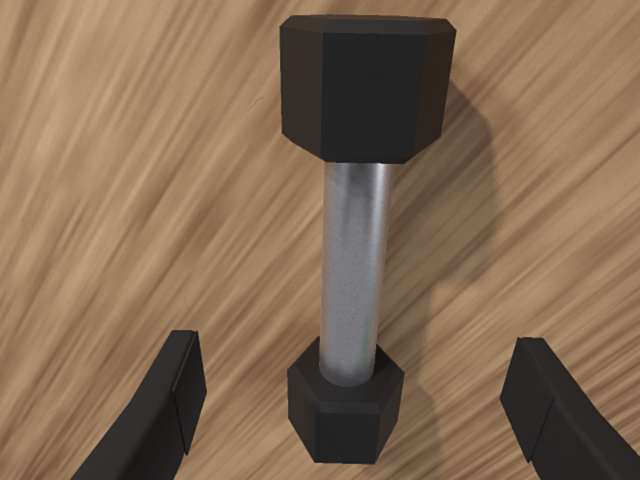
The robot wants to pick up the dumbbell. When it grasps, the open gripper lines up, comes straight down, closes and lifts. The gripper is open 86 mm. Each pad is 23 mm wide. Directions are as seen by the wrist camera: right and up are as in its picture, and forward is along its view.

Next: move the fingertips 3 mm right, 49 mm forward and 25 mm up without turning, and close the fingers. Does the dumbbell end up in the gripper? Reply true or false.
true
